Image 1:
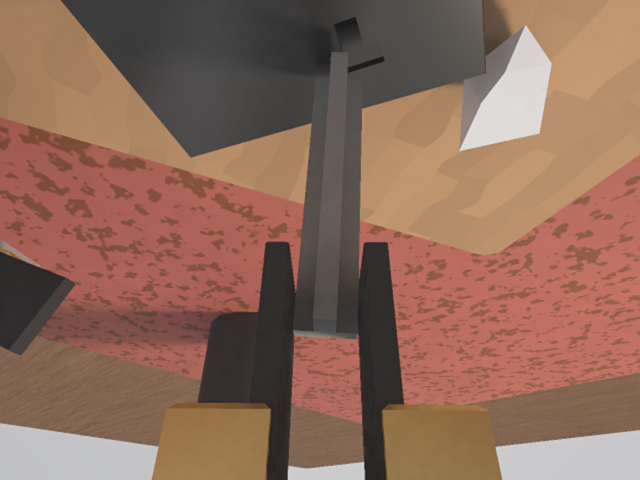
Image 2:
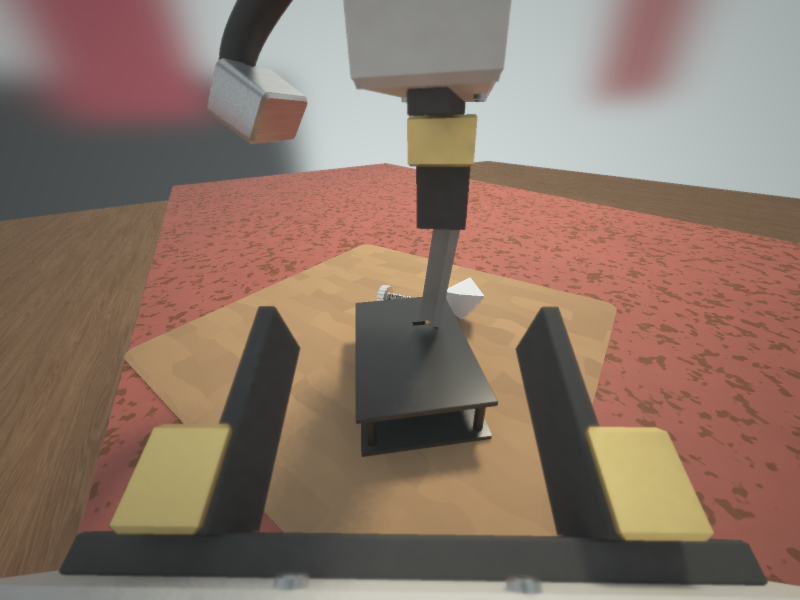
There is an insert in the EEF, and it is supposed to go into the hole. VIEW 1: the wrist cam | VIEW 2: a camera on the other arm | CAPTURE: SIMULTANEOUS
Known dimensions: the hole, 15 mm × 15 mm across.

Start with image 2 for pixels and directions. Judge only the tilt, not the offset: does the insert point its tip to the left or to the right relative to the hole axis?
Left
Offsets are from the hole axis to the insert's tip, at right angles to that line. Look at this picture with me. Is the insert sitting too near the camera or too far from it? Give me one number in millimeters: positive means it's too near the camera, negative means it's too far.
+4.0 mm
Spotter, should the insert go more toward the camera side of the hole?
No
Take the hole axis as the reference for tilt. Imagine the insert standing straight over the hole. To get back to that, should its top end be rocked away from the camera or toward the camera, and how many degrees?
Away from the camera, 4 degrees.
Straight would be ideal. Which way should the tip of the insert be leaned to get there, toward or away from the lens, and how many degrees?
Toward the lens, 4°
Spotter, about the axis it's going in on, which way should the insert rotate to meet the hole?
Counterclockwise
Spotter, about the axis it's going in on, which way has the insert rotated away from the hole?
Clockwise
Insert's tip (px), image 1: (339, 72)
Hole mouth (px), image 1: (352, 46)
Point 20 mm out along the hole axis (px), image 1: (354, 90)
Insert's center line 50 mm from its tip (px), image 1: (330, 232)
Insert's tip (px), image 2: (430, 318)
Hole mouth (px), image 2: (424, 323)
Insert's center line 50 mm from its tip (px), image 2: (443, 243)
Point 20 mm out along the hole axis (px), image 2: (424, 296)
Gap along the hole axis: 6.6 mm
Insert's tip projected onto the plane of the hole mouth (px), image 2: (429, 327)
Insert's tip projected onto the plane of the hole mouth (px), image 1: (338, 59)
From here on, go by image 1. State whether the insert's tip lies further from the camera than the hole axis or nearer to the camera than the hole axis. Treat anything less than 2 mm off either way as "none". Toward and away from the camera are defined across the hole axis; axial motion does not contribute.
Further
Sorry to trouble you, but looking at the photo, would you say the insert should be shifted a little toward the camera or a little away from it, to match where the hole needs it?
toward
